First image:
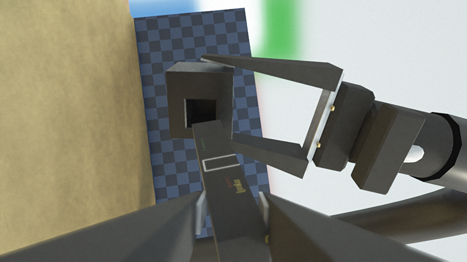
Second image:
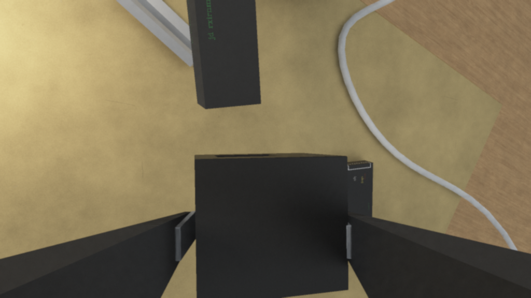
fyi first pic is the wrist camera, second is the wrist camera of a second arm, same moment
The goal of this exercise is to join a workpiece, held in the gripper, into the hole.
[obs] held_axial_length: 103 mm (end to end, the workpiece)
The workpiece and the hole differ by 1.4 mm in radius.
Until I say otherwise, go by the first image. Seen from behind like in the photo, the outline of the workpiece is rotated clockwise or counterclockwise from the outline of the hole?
counterclockwise

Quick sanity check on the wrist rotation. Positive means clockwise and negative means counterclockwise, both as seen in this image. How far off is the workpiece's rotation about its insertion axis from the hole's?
-6.6°

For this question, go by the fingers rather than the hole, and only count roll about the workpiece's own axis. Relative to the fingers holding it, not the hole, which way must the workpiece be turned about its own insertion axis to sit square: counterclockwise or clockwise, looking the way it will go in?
Clockwise

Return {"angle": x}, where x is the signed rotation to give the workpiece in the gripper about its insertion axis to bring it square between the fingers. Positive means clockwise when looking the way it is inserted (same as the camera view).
{"angle": 5.9}

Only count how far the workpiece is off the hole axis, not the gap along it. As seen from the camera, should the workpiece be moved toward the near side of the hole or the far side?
near

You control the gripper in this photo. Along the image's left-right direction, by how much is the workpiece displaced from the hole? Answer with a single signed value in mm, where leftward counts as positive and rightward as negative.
-9.1 mm

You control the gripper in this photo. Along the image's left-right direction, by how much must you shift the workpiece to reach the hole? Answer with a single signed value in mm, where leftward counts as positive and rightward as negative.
+9.1 mm

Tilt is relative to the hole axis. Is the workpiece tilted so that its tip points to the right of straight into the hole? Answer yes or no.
no
